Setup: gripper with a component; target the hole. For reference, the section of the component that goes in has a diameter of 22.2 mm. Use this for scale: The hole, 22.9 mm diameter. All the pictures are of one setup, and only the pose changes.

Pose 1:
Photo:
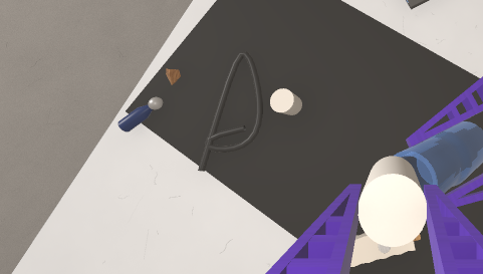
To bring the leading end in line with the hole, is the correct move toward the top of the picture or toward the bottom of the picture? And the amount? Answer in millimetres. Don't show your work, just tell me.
down, 3.2 mm
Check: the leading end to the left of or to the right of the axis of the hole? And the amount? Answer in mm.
left, 2.5 mm
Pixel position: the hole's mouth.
[409, 181]

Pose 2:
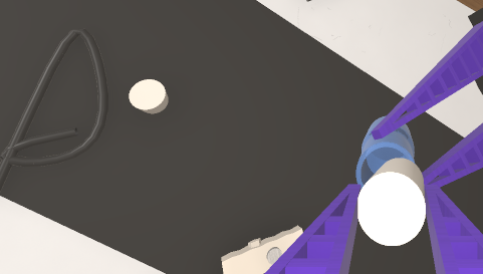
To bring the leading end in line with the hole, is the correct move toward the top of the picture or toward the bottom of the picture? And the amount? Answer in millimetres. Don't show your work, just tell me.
up, 2.6 mm
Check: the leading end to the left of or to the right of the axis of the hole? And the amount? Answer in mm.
right, 6.0 mm
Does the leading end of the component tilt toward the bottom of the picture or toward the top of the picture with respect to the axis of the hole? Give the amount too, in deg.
down, 2 degrees
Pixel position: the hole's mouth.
[386, 173]

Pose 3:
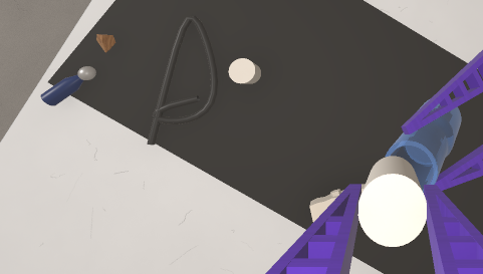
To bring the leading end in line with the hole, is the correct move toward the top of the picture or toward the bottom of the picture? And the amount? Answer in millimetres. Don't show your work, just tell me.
down, 2.5 mm
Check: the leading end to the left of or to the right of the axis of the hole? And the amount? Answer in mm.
left, 2.9 mm
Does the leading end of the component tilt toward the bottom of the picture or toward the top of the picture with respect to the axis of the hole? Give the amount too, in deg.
down, 9 degrees
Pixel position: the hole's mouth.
[410, 168]

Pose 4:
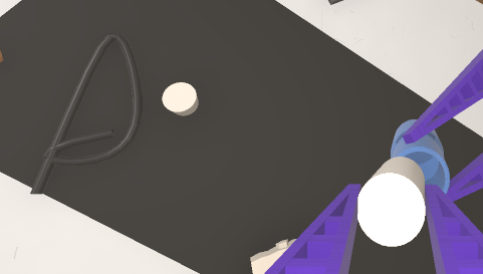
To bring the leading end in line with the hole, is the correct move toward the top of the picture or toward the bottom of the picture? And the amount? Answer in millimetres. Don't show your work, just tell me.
up, 0.3 mm
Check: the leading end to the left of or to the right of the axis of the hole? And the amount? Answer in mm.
left, 8.2 mm
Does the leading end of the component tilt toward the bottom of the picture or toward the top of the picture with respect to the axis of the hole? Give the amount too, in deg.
0 degrees
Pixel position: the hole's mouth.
[419, 178]

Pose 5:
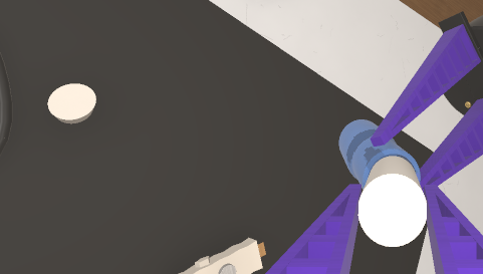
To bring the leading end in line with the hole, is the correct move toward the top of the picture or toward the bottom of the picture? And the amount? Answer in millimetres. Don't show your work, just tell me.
down, 1.9 mm
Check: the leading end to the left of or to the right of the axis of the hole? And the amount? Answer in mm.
left, 1.8 mm
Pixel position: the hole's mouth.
[392, 179]
